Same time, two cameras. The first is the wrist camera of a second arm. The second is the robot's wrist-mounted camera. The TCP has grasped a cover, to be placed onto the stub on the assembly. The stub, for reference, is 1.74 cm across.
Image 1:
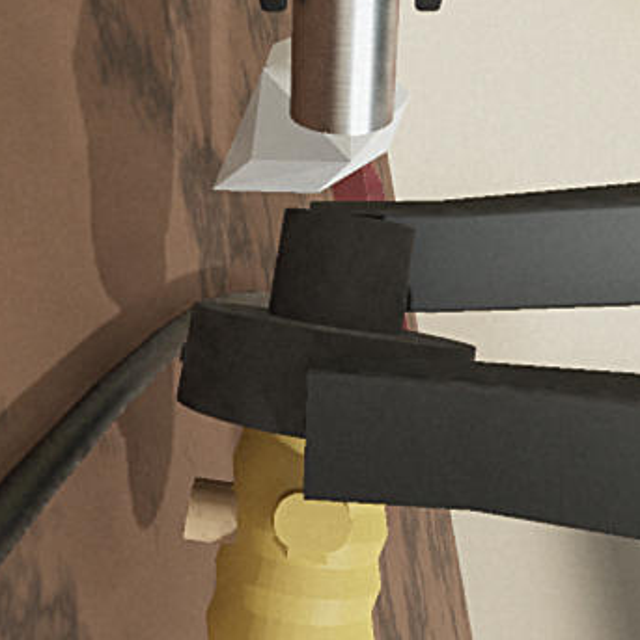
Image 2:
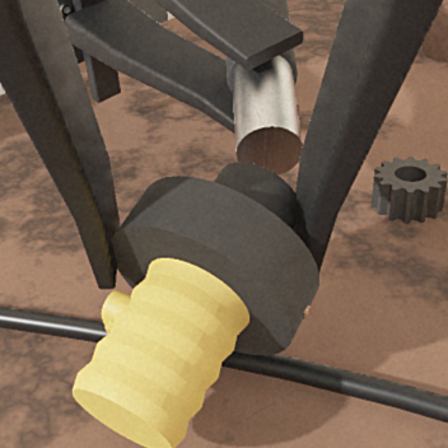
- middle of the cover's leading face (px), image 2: (259, 194)
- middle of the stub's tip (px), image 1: (341, 114)
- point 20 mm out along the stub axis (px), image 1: (337, 224)
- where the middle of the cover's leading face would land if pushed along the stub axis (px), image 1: (354, 123)
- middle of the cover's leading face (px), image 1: (350, 217)

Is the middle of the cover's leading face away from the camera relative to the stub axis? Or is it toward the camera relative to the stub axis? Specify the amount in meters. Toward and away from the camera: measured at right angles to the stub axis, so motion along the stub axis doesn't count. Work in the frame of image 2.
0.0024 m toward

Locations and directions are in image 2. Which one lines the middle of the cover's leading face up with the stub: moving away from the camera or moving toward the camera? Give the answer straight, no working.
away

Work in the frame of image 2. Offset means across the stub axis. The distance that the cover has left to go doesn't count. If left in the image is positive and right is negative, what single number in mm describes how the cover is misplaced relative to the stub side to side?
+3.4 mm

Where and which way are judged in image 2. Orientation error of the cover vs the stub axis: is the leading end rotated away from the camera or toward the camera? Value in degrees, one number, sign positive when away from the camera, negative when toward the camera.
-5

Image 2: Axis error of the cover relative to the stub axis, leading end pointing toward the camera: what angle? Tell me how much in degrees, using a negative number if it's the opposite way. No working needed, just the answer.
5
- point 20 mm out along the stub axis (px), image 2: (275, 208)
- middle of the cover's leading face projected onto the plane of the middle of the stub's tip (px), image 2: (256, 146)
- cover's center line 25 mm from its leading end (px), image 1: (326, 375)
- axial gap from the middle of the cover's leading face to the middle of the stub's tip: 0.0169 m
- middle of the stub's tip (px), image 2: (269, 152)

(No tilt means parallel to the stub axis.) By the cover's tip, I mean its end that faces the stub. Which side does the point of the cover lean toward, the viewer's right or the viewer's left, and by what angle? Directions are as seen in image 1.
The viewer's right, 6°

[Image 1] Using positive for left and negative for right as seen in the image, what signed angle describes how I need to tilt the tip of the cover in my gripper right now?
6°
